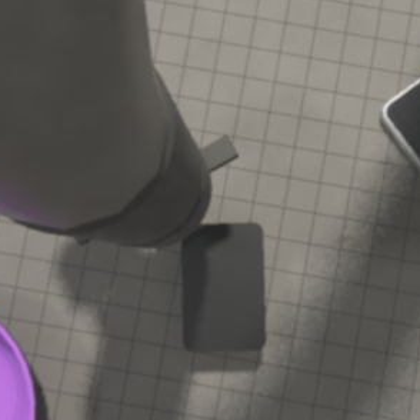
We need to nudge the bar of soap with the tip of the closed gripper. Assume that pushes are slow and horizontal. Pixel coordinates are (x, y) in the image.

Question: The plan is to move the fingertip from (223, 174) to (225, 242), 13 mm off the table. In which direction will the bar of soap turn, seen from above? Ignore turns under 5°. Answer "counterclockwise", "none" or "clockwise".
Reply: none
